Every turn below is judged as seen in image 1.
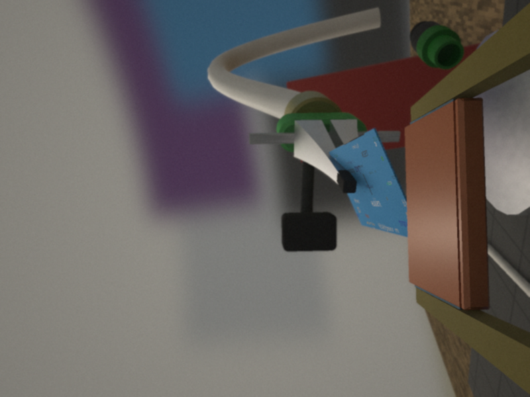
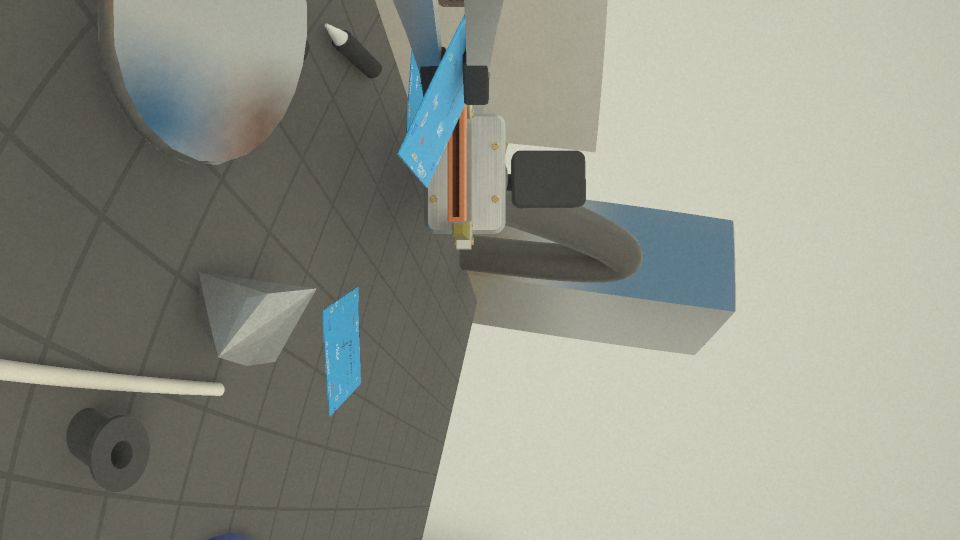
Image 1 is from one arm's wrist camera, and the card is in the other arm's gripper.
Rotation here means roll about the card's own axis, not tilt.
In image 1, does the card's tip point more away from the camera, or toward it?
Toward
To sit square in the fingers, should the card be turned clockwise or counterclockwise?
Clockwise
